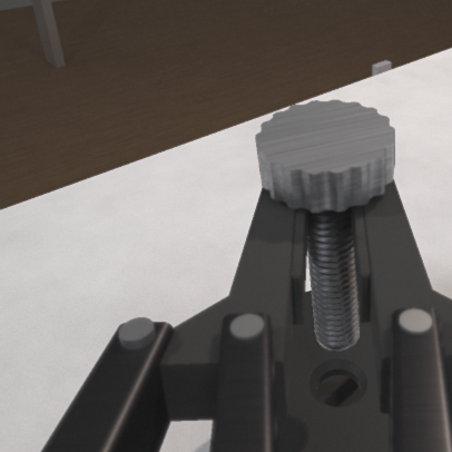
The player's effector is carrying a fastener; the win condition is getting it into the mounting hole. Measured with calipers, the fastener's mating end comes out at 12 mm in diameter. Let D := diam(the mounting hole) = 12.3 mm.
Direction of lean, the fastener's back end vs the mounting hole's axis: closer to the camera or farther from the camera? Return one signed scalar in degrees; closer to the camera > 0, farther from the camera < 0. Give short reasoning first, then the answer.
If it were straight, the fastener would be seen about 43° from end-on
It's seen about 39° from end-on
Its back end leans 43 - 39 = 4° closer to the camera, so its tip points farther from the camera
=> +4
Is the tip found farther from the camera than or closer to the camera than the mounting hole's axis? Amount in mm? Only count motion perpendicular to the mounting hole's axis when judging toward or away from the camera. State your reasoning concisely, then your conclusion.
Tip at [337, 333], mounting hole at [338, 382]
Gap along the axis ≈ 19.4 mm
Pushed straight in, it lands at [338, 385]
Its miss has a component of 2.8 px closer to the camera
Scale that way ≈ 3.1 px/mm
Offset = 2.8 / 3.1 = 0.9 mm
=> closer, 0.9 mm
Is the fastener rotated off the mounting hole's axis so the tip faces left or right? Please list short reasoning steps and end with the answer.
Tip at [337, 333]
50 mm back along its center line: [328, 178]
If it were straight, that would be at [335, 168]
The difference has a component of 7.1 px left
At about 4.56 px/mm, that's 7.1 / 4.56 = 1.6 mm
Its back end leans asin(1.6 / 50) = 2° that way, so its tip points right
=> right
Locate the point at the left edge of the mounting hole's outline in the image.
[316, 383]
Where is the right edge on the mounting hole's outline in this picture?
[360, 382]
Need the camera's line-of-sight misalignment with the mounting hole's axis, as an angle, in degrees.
39 deg
